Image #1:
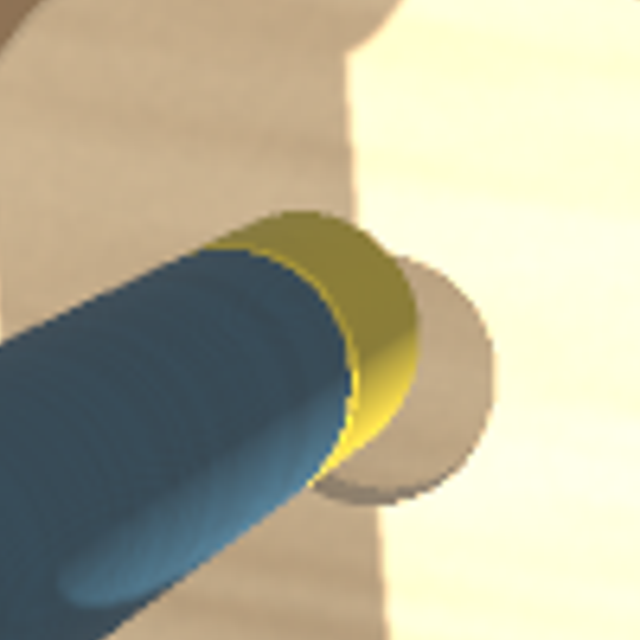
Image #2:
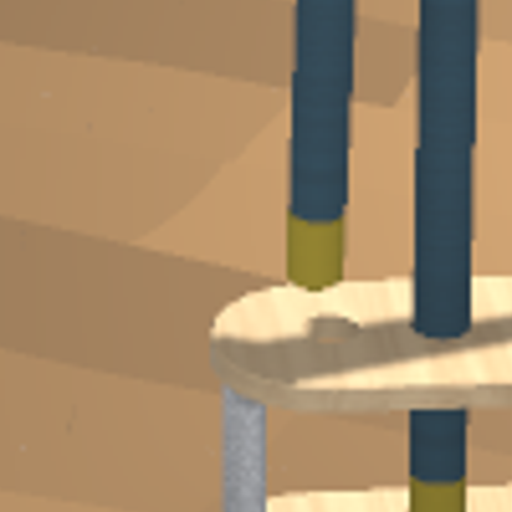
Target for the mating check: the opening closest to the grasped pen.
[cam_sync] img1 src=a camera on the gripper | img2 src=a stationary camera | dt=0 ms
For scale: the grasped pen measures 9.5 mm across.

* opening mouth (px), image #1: [374, 378]
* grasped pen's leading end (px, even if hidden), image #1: [305, 333]
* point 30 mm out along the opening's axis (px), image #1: [254, 500]
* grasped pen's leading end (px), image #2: [314, 279]
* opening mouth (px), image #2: [329, 329]
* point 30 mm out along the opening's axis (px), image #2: [331, 162]
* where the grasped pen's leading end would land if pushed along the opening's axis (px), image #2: [313, 334]
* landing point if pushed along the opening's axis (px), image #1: [342, 301]
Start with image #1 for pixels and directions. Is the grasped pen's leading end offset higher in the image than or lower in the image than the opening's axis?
higher
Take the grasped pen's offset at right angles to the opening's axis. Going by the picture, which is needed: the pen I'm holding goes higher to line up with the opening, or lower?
lower
